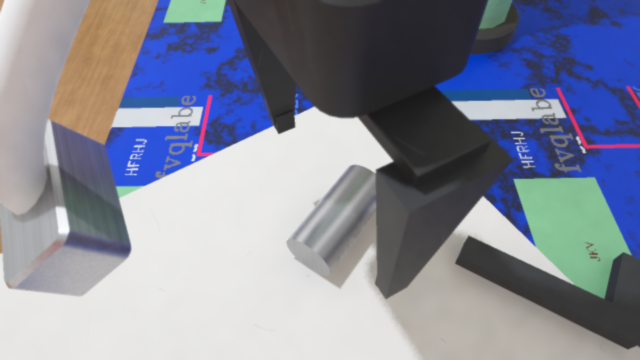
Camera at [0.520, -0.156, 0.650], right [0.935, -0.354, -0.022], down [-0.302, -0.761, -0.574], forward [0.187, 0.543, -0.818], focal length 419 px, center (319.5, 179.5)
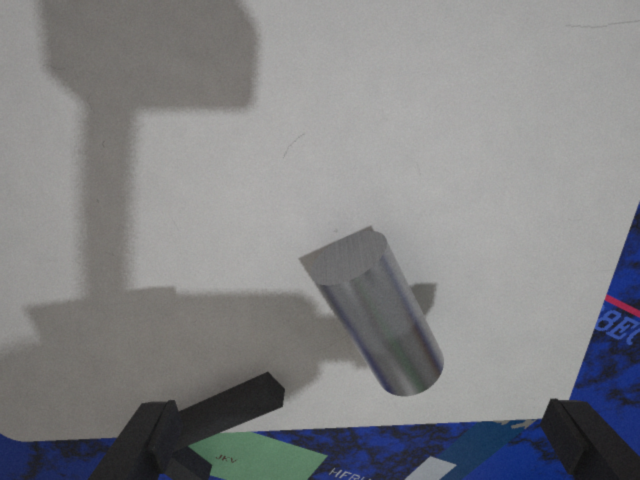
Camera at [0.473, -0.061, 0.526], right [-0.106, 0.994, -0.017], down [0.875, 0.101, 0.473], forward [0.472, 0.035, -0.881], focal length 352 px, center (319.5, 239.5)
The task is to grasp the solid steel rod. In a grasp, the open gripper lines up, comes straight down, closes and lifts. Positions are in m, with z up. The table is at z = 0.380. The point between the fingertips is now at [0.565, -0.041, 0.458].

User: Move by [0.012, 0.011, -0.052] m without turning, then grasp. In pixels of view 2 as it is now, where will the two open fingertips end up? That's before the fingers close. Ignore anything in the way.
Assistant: [248, 327] and [492, 325]

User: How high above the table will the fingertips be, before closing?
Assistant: 0.027 m

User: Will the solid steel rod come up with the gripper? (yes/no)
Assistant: no

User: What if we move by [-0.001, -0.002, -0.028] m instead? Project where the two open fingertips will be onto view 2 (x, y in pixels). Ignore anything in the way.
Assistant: [202, 342] and [497, 339]

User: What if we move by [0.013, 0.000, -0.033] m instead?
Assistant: [213, 357] and [484, 355]

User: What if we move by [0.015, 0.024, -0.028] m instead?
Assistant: [272, 377] and [551, 376]

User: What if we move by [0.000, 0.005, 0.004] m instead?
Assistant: [191, 425] and [567, 424]

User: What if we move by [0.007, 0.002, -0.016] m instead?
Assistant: [204, 382] and [514, 381]

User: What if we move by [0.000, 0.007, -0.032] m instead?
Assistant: [230, 336] and [515, 334]

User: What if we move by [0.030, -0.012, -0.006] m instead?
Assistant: [157, 448] and [463, 448]
